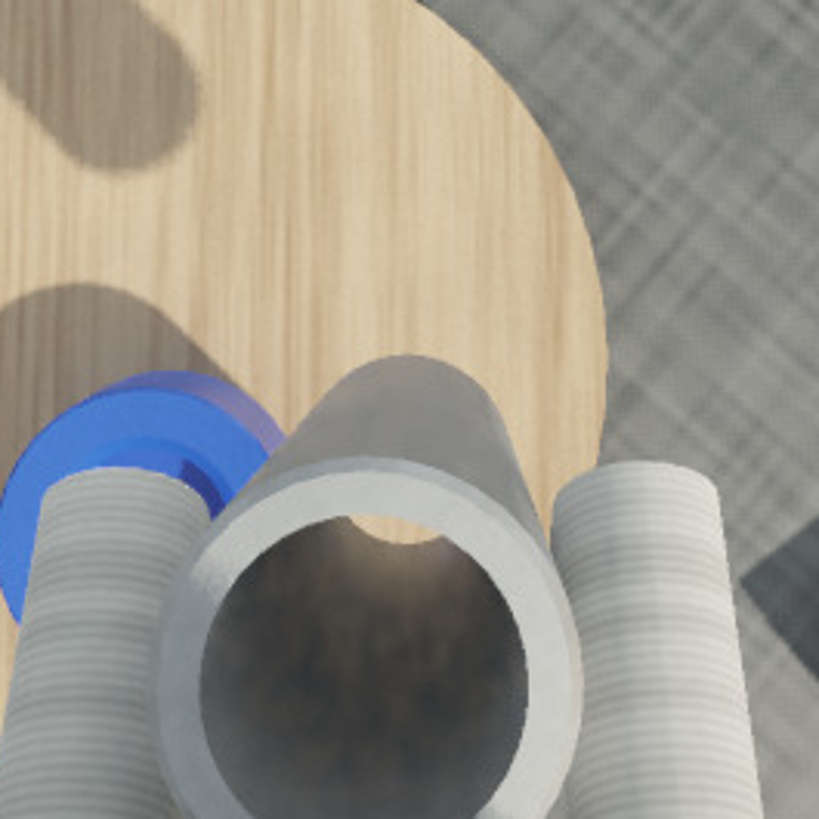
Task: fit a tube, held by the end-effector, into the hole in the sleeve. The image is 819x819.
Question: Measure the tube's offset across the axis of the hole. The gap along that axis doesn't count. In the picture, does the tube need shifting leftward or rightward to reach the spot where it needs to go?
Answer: It needs shifting leftward.
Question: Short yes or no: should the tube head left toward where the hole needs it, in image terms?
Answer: Yes
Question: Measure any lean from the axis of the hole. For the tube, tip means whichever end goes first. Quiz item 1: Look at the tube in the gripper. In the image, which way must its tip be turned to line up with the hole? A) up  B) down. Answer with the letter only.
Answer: A
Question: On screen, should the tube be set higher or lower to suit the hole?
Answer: lower
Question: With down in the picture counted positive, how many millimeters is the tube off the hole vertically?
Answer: -14 mm
